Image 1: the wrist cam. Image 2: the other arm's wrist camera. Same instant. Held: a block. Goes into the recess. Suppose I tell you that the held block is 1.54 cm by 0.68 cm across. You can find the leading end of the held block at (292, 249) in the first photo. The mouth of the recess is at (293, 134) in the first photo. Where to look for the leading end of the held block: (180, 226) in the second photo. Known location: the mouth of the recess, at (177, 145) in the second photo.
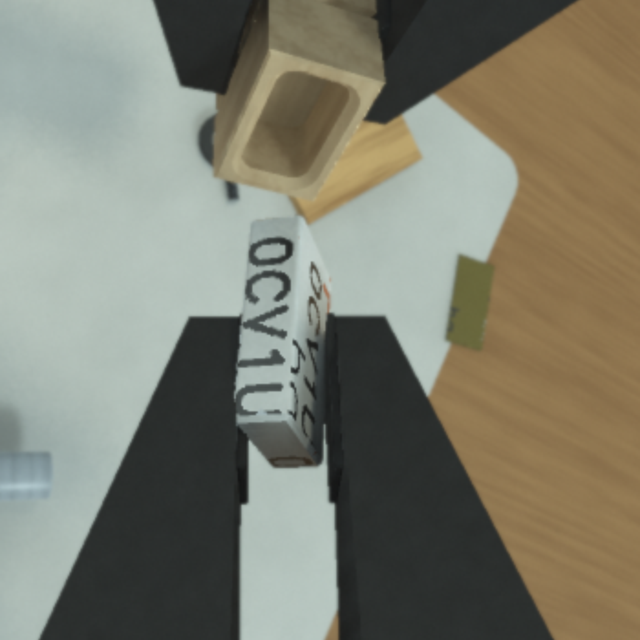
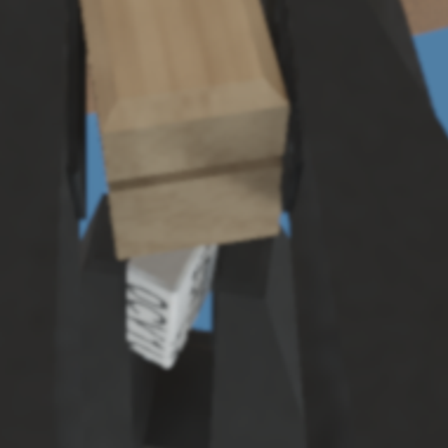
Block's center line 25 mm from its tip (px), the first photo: (280, 429)
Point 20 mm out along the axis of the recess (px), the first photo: (296, 248)
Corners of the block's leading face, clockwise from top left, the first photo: (255, 220), (299, 214), (326, 277), (287, 281)
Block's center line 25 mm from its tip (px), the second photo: (173, 304)
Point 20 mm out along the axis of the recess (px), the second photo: (182, 239)
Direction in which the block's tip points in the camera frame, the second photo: [0.02, -0.60, -0.80]
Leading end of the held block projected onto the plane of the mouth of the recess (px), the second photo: (175, 135)
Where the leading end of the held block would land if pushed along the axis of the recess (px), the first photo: (290, 141)
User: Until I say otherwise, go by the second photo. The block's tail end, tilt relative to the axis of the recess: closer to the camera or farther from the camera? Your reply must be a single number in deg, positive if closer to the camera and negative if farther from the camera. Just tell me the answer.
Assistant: -5
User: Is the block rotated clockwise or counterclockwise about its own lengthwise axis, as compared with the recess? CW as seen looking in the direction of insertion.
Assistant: Counterclockwise
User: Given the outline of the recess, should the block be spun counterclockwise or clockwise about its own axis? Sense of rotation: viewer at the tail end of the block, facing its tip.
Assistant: Clockwise
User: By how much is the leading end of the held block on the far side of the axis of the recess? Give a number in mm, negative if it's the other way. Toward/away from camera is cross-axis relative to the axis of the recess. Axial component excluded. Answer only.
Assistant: 1.3
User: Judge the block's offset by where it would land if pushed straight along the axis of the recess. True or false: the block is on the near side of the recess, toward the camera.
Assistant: False
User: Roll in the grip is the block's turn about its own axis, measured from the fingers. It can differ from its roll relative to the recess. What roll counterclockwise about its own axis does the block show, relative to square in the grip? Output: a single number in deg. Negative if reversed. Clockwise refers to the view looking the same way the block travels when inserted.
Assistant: 17
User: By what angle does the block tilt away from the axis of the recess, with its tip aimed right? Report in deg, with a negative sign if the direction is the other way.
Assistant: 3
